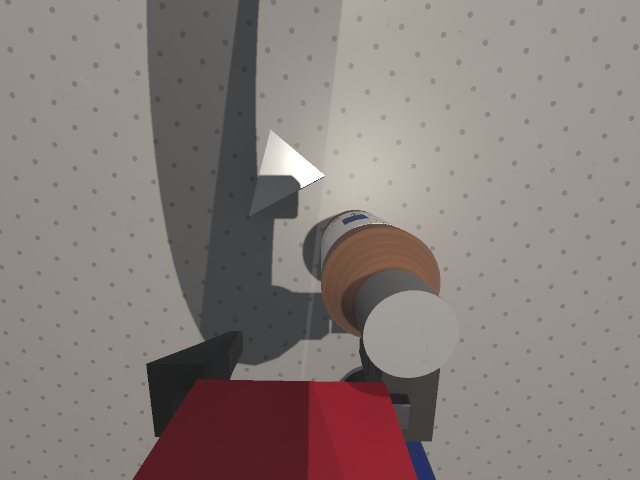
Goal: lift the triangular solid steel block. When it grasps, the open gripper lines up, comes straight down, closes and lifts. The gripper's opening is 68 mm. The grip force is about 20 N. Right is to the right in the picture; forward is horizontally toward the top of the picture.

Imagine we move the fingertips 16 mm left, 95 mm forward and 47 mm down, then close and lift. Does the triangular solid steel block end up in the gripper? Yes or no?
Yes

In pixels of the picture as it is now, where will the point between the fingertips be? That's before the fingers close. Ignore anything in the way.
(281, 177)

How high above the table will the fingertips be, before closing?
16 mm

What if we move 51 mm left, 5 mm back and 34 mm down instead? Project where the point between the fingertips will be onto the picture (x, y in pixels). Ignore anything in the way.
(233, 320)

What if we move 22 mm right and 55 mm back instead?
(337, 422)

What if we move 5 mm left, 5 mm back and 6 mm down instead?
(293, 342)
